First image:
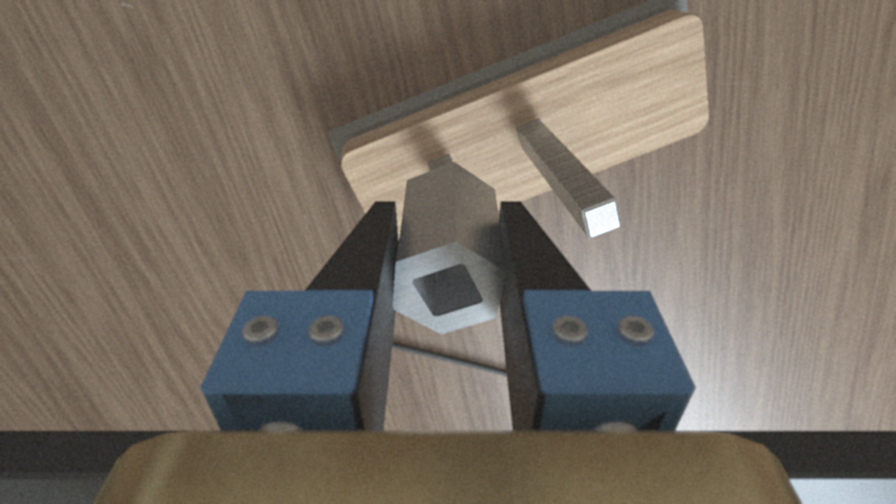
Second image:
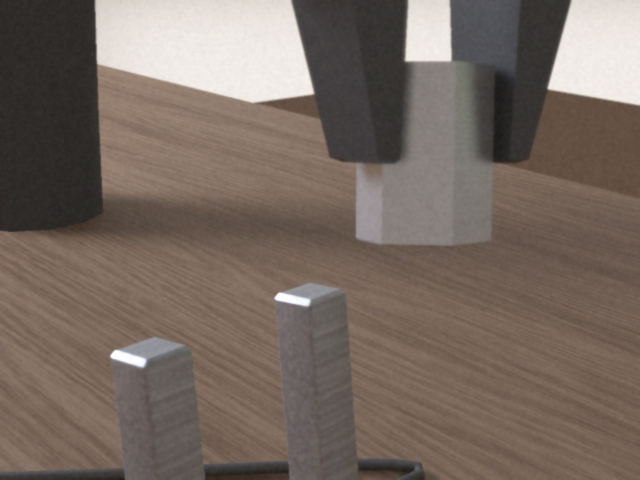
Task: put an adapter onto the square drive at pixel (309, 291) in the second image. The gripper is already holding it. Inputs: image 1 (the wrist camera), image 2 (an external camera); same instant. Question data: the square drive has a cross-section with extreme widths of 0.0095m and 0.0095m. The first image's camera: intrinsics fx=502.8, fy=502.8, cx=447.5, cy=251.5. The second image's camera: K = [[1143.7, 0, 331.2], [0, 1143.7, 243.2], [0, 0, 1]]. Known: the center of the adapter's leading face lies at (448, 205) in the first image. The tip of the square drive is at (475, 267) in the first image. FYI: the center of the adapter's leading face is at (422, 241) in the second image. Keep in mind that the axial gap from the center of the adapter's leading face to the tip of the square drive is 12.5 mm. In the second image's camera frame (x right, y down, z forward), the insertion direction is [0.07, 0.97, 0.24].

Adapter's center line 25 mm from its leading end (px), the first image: (448, 279)
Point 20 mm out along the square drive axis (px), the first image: (490, 314)
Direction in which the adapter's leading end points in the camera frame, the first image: [0.00, -0.61, 0.79]
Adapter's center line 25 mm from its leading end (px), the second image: (425, 84)
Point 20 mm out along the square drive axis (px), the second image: (301, 181)
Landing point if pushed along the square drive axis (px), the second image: (426, 315)
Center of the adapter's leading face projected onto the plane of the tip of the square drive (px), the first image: (441, 182)
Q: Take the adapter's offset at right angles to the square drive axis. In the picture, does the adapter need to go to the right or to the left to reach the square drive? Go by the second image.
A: It needs to go to the left.
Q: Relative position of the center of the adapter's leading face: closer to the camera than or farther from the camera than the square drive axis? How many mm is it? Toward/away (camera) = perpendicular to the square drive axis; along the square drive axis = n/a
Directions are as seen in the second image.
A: Closer, 18.5 mm
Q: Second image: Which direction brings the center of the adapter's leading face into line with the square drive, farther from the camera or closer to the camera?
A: Farther
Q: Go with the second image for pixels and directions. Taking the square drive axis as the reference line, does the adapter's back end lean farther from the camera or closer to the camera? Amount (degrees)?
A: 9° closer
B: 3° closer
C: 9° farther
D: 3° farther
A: C
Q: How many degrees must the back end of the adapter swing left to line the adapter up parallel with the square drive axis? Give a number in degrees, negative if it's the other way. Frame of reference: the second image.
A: 4
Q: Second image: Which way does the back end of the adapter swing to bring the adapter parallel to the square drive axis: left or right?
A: Left
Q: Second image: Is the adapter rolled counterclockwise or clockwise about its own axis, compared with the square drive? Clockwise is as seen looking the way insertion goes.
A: Counterclockwise
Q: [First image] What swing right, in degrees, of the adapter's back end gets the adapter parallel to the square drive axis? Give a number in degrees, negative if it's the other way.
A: 9
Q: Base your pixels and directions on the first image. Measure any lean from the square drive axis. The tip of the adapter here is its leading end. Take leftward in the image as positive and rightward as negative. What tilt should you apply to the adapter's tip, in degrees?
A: 9°
